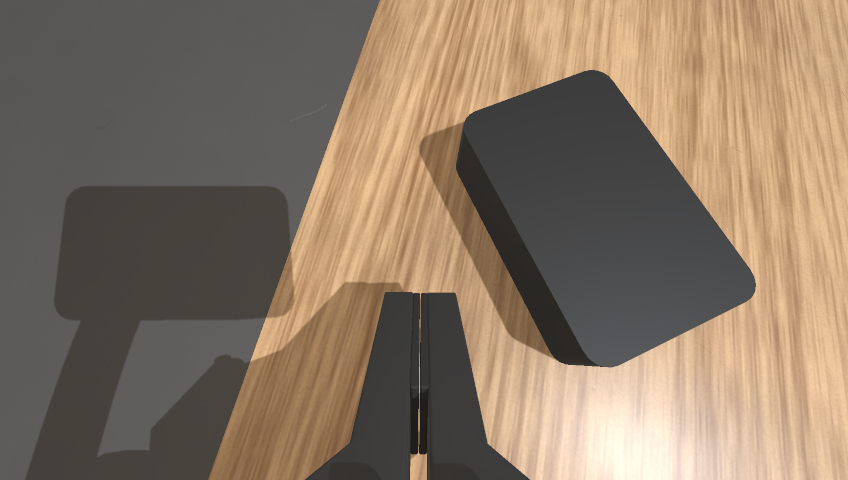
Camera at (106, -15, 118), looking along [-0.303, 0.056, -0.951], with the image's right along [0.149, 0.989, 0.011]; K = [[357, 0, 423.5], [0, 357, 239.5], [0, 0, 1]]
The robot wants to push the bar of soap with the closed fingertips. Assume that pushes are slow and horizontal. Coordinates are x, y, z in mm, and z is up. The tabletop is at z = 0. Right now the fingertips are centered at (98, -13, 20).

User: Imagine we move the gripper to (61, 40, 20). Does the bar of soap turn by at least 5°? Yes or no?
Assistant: Yes

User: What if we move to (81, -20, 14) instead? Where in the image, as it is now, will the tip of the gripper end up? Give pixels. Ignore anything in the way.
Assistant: (390, 271)

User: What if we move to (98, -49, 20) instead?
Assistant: (286, 345)

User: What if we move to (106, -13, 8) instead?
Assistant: (424, 356)

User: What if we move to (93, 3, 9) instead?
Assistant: (470, 302)

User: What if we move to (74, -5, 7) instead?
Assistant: (433, 251)
